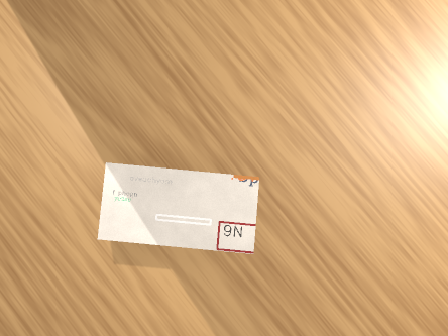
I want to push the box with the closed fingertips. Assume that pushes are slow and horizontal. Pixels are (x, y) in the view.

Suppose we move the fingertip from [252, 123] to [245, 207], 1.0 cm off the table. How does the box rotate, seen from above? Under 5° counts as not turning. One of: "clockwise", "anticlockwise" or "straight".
clockwise

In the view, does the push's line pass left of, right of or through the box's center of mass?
Right of it

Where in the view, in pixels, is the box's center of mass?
[178, 206]
